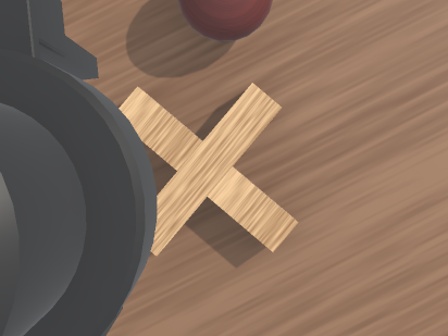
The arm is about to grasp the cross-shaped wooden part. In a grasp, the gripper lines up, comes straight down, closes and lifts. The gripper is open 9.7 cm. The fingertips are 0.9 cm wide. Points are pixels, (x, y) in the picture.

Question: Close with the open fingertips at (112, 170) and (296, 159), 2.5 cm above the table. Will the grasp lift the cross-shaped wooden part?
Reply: No.
